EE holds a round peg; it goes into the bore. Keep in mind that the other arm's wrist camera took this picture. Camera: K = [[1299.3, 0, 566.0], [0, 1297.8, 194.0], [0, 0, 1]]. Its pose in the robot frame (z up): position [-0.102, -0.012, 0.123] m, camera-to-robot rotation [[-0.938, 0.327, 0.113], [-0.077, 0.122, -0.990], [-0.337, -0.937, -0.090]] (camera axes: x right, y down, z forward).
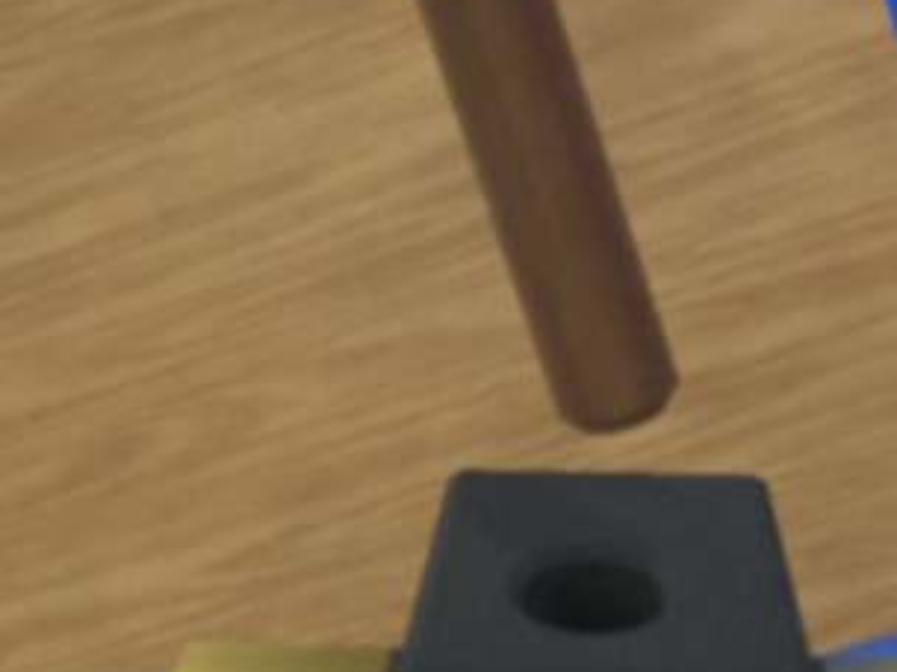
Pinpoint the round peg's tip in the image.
x=625, y=416
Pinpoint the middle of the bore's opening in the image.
x=592, y=585
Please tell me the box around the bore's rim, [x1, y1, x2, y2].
[519, 549, 665, 626]
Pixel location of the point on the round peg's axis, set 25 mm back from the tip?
x=493, y=20
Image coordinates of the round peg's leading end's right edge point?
x=665, y=404
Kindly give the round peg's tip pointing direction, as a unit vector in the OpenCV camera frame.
[0.31, 0.94, 0.15]
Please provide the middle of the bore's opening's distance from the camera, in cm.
8.5 cm
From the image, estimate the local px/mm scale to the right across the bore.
16.0
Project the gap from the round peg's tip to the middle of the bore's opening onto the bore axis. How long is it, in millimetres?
11.4 mm
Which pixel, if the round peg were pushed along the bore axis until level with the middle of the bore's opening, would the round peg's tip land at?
x=623, y=585
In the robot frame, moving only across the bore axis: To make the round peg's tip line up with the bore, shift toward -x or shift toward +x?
+x
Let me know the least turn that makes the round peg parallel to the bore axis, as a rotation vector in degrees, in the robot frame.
[-4, -18, 1]
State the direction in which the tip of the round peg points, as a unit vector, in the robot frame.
[0.03, -0.06, -1.00]
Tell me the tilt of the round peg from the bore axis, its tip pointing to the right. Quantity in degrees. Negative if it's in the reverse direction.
18
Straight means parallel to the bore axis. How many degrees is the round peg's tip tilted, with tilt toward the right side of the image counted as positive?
18°
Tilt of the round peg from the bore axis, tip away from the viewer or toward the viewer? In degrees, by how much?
toward, 4°
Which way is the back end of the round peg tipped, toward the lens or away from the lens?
Away from the lens
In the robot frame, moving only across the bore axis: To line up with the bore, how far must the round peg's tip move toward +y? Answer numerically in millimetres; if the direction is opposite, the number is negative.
0.2
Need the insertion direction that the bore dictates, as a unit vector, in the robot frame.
[0.35, -0.12, -0.93]
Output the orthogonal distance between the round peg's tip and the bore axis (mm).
1.9 mm
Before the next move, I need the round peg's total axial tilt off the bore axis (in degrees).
19°
